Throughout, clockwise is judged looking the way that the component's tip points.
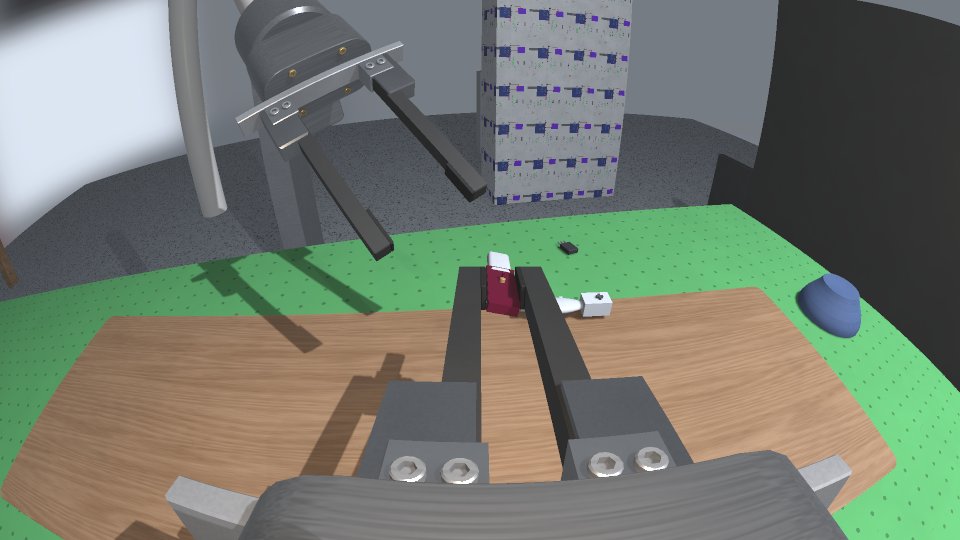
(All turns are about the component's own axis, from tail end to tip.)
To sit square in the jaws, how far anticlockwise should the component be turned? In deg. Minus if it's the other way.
12
